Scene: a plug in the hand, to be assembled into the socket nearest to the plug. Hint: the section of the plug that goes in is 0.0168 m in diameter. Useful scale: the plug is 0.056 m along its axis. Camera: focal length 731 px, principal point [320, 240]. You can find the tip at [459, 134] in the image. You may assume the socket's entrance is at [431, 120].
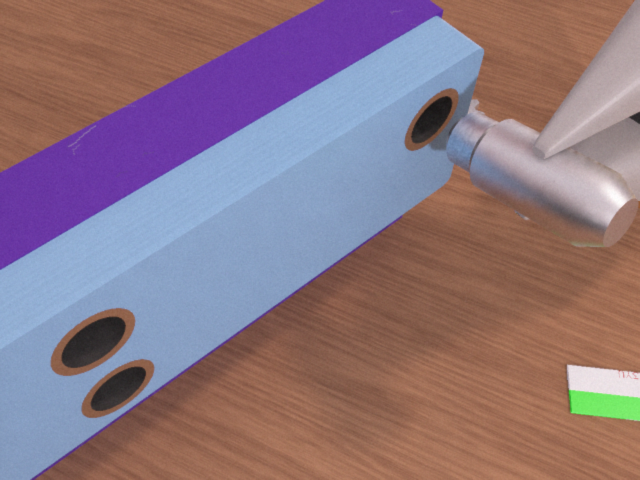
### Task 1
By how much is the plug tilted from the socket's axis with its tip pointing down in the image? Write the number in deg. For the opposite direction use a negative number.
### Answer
8.1
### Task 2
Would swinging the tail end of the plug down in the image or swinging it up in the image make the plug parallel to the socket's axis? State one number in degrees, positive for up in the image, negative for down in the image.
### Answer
-8.1
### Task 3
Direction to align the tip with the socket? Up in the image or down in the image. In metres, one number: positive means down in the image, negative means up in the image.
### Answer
0.002
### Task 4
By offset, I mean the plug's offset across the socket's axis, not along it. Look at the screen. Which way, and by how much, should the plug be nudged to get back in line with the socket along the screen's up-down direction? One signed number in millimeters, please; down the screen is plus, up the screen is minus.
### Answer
+2 mm
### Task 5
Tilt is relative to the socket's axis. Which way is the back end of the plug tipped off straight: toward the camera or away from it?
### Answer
The back end is tipped toward the camera.
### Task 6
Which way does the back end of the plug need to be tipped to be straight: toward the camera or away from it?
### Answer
The back end needs to be tipped away from the camera.
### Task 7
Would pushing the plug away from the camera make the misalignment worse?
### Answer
Yes
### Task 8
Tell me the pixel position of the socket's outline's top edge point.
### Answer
[450, 97]
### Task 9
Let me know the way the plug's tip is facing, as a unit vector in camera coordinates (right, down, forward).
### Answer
[-0.63, -0.50, 0.60]
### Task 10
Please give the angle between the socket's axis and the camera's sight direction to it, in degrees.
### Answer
65.8°
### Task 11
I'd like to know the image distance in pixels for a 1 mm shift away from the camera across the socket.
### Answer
1.3
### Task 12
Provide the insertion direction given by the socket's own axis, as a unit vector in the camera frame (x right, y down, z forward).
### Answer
[-0.65, -0.64, 0.41]
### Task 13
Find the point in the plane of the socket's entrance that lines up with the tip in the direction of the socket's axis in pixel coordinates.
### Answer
[437, 116]
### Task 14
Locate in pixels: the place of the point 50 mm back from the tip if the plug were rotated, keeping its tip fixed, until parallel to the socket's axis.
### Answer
[592, 240]
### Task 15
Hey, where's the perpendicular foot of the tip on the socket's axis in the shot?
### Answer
[454, 138]
